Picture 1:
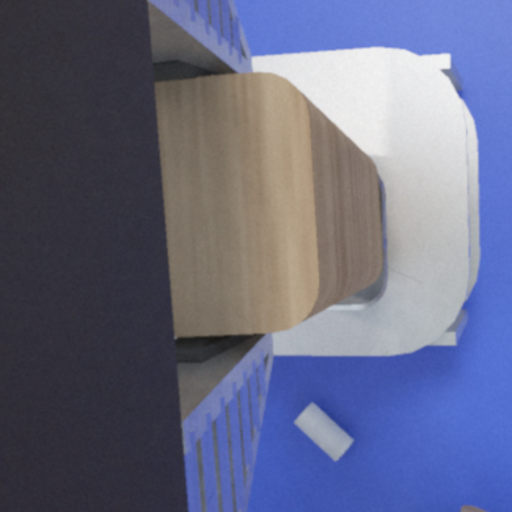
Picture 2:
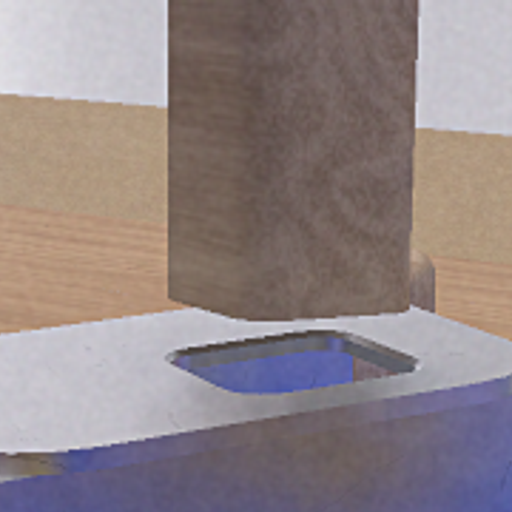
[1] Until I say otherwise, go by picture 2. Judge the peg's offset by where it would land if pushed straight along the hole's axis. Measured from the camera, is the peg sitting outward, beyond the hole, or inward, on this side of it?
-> Outward

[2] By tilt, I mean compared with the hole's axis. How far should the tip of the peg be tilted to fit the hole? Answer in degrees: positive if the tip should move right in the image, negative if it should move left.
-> +2.7°

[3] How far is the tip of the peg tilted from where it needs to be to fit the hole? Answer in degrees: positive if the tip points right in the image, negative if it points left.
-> -2.7°

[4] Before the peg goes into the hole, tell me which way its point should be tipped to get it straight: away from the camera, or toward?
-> Away
